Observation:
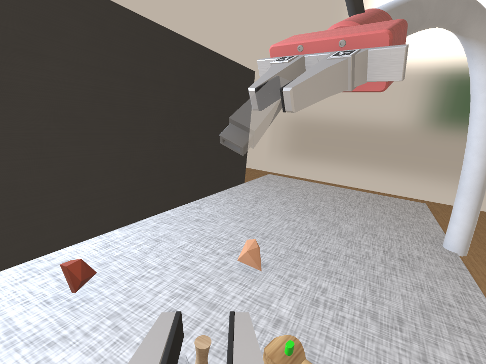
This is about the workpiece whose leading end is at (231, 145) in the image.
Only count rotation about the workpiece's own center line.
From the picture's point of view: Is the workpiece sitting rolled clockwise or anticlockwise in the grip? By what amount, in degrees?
Clockwise, 26 degrees

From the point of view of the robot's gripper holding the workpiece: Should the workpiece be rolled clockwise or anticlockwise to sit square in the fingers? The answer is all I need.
Clockwise
